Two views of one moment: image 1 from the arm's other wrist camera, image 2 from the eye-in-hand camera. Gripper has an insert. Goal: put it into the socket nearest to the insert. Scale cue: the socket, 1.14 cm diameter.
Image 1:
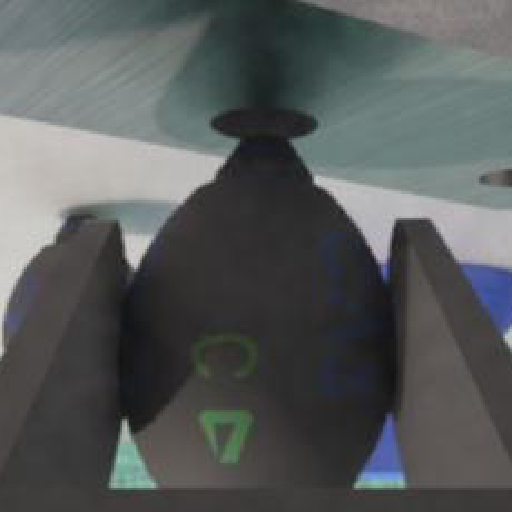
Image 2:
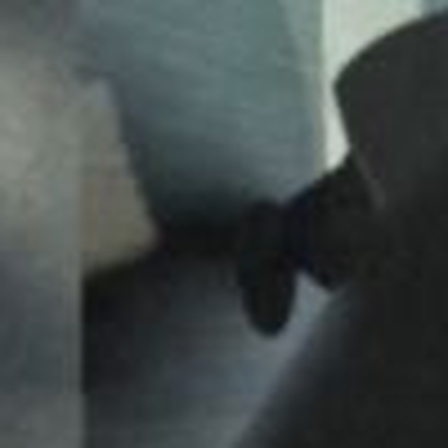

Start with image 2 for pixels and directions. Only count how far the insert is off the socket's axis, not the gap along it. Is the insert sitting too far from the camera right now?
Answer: Yes

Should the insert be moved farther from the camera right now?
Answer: No

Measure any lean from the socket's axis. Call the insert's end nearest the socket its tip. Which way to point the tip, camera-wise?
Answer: Toward the camera.

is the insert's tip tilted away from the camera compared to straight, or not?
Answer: yes

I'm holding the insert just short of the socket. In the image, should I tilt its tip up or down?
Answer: Down

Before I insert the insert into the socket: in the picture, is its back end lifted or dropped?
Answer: Dropped

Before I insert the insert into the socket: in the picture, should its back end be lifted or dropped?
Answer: Lifted

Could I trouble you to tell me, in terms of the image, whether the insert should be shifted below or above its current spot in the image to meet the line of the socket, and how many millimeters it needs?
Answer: Below, 3 mm

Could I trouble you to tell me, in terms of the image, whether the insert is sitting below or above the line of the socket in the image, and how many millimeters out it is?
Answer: Above, 3 mm
